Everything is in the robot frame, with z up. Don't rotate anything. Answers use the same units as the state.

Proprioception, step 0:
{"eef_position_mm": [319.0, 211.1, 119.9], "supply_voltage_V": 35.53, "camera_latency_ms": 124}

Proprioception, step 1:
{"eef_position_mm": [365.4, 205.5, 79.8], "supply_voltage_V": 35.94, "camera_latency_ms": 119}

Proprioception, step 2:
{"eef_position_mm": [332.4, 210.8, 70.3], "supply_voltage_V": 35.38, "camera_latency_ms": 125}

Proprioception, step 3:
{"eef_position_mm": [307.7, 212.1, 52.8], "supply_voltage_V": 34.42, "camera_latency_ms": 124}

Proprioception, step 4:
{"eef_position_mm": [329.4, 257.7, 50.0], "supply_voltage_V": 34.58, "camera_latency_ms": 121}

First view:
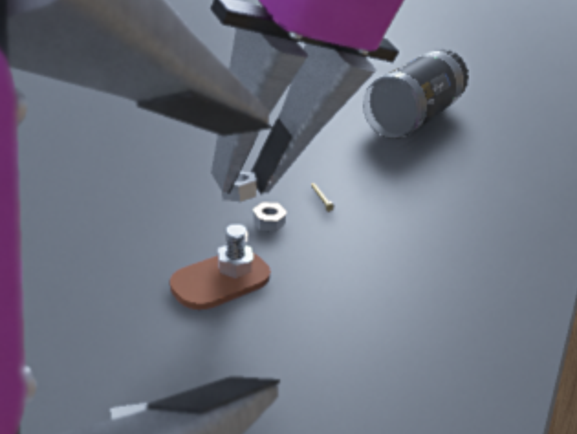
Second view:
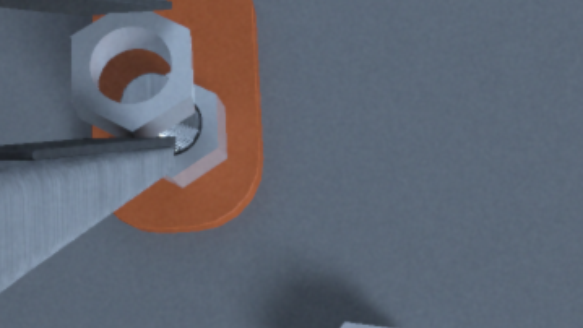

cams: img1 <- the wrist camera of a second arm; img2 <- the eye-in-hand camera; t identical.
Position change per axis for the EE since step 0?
[10.4, 46.6, -69.9]

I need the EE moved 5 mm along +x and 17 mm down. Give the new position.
[334.4, 257.7, 33.0]

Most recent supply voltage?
34.58 V
